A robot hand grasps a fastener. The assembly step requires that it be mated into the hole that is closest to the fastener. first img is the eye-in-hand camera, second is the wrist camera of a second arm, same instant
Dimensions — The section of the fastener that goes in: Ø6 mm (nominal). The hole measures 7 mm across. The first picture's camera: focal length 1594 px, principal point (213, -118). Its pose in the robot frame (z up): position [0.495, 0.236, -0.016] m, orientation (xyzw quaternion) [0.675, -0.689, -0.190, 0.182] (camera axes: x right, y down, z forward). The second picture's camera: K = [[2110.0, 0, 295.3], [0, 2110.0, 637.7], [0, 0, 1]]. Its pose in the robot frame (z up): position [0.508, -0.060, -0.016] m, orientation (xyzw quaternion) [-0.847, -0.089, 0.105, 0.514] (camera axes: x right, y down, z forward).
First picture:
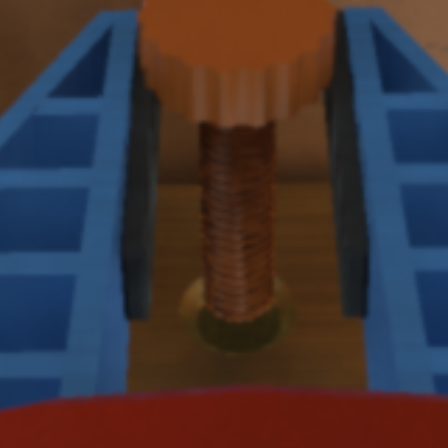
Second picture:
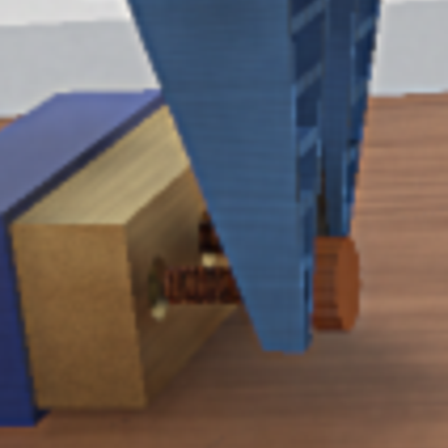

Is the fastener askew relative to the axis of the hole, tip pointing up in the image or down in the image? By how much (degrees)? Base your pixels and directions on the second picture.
0°
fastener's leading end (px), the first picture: (238, 296)
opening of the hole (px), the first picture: (238, 309)
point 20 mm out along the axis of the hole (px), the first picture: (235, 119)
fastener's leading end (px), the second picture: (169, 284)
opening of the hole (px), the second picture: (158, 287)
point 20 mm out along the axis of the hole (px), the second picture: (283, 287)
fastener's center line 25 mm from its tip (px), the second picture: (326, 284)
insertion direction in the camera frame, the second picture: [-0.96, -0.04, 0.27]
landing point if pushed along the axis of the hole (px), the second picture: (158, 284)
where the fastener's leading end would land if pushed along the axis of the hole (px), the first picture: (238, 312)
